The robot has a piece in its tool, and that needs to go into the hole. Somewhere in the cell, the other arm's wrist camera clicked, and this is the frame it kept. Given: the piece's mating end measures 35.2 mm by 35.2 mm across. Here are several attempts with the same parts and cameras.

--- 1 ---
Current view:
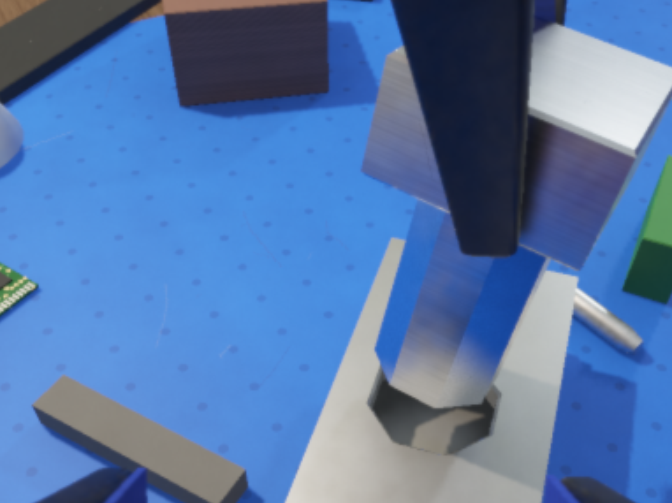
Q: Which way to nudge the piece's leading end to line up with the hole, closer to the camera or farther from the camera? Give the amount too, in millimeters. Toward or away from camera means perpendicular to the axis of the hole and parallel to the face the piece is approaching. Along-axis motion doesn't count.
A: 4 mm closer

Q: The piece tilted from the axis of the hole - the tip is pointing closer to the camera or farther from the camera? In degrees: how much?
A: 8° closer
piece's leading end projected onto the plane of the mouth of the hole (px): [431, 387]
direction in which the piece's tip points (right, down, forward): [-0.19, 0.70, 0.68]
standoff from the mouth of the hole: 11 mm

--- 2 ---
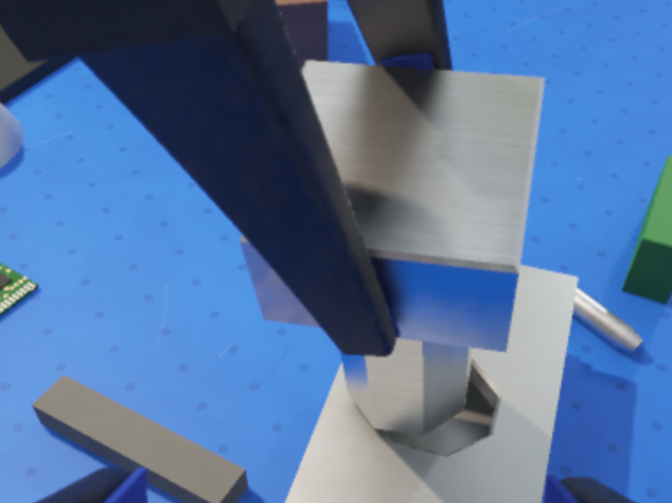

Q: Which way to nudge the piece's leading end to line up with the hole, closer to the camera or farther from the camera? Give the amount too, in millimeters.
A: 1 mm closer

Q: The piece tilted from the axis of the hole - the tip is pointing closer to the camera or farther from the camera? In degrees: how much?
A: 9° farther
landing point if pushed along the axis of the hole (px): [408, 391]
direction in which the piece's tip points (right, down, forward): [0.08, 0.52, 0.85]
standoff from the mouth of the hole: 4 mm

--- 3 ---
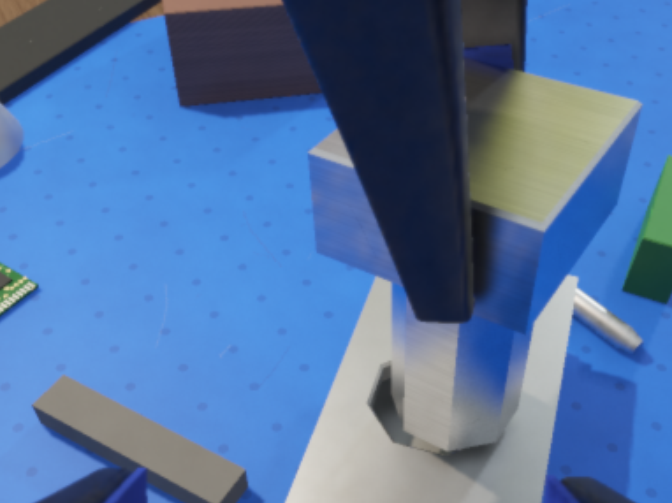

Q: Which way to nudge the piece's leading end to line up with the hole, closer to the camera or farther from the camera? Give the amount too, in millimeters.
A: 2 mm farther

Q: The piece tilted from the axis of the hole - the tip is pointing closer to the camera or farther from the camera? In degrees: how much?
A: 3° closer
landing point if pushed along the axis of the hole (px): [453, 406]
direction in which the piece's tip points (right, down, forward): [0.03, 0.68, 0.73]
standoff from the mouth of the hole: 2 mm

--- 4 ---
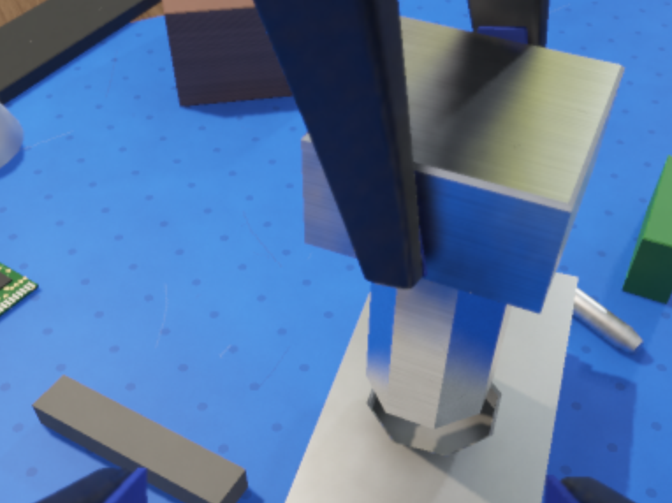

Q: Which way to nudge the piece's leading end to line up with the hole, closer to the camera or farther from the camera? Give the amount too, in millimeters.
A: 0 mm

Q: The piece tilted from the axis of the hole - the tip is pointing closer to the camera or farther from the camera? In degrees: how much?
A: 0°
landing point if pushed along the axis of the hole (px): [426, 396]
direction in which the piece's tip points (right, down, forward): [-0.02, 0.63, 0.78]
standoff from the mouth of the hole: 9 mm

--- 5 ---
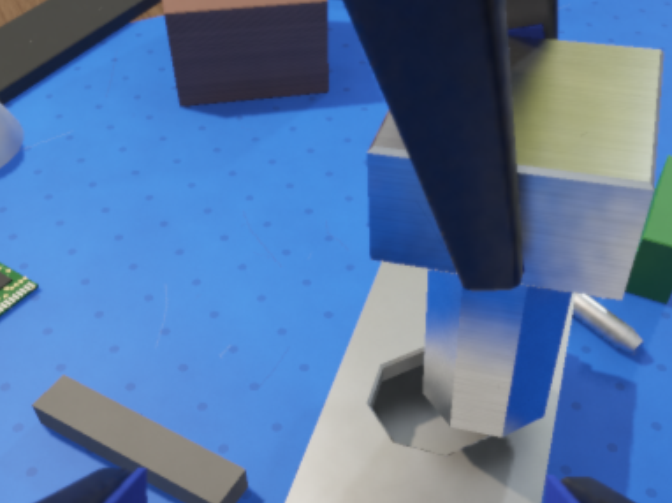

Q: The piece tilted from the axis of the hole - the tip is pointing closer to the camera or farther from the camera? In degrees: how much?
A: 2° closer
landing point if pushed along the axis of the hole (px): [481, 407]
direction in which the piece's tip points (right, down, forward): [0.04, 0.67, 0.74]
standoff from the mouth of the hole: 9 mm

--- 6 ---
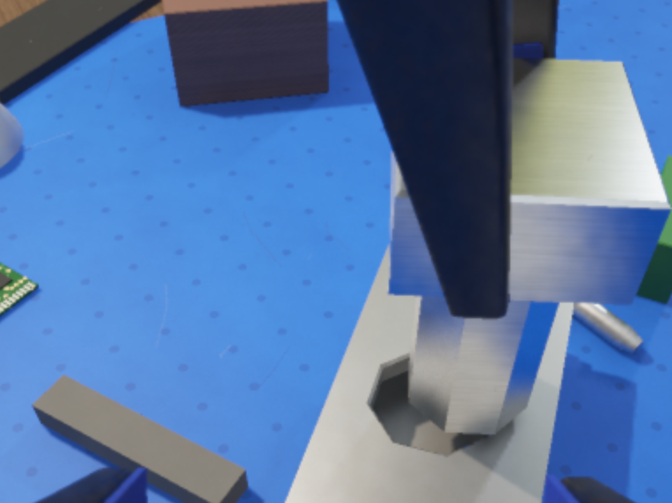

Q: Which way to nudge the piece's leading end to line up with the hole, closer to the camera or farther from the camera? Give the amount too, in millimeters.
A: 4 mm closer

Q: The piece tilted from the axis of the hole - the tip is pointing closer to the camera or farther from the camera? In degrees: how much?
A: 0°
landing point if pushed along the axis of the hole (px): [465, 393]
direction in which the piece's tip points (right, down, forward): [-0.02, 0.63, 0.77]
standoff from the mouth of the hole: 3 mm

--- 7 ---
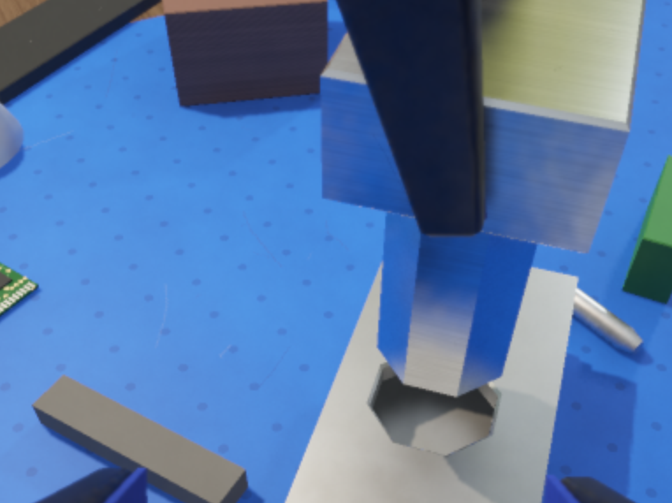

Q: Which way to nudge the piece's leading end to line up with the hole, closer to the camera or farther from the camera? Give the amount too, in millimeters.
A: 0 mm

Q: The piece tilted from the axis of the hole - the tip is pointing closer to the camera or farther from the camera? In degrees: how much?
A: 0°
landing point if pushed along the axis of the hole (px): [434, 398]
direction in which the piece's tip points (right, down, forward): [-0.02, 0.63, 0.78]
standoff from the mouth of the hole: 25 mm

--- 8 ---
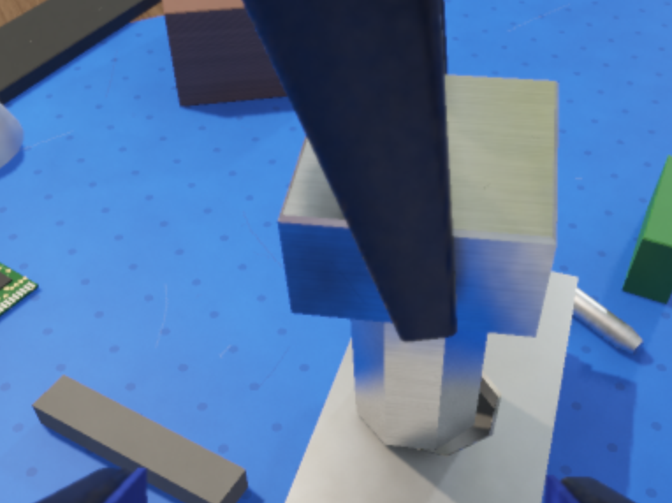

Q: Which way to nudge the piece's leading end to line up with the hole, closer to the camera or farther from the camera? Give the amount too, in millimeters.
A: 3 mm farther

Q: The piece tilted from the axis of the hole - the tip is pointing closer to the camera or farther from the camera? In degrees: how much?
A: 2° farther
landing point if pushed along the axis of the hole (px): [416, 403]
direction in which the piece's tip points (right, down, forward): [0.04, 0.61, 0.79]
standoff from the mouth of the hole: 1 mm
